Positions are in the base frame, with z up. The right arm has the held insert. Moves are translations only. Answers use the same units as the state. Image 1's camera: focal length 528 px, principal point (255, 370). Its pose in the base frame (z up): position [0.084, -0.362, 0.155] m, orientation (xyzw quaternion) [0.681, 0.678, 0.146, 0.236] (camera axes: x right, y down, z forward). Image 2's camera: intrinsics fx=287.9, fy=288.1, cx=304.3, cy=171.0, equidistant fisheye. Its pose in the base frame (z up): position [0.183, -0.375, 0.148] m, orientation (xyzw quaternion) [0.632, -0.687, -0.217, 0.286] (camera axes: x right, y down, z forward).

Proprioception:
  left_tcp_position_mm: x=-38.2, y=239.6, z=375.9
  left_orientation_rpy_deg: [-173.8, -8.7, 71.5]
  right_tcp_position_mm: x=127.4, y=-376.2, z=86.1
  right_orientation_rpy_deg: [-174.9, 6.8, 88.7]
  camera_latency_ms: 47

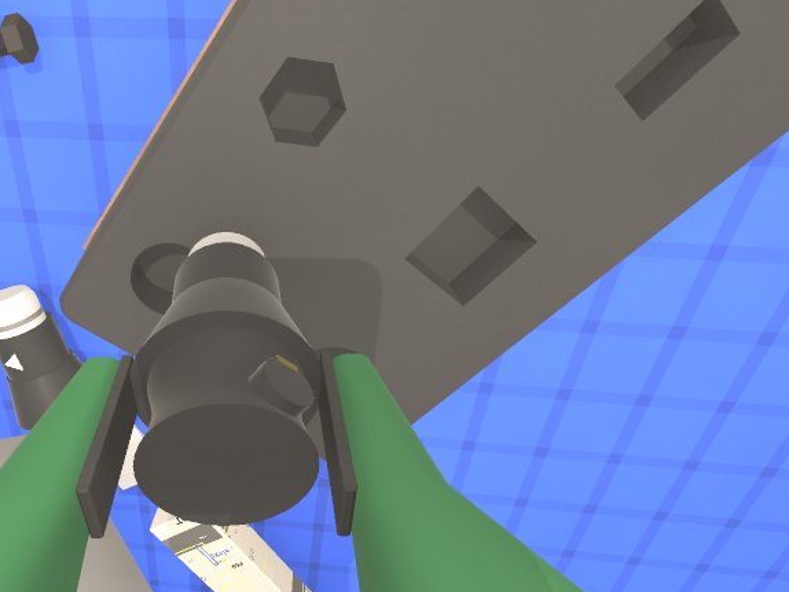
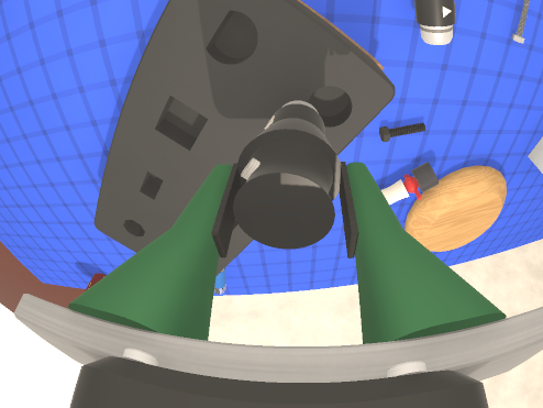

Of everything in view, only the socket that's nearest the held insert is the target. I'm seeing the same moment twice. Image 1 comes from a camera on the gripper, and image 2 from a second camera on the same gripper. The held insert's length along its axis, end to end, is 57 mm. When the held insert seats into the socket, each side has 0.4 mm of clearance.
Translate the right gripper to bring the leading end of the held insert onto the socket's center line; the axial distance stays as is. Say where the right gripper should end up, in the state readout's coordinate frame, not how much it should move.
x=131.4, y=-388.7, z=87.3
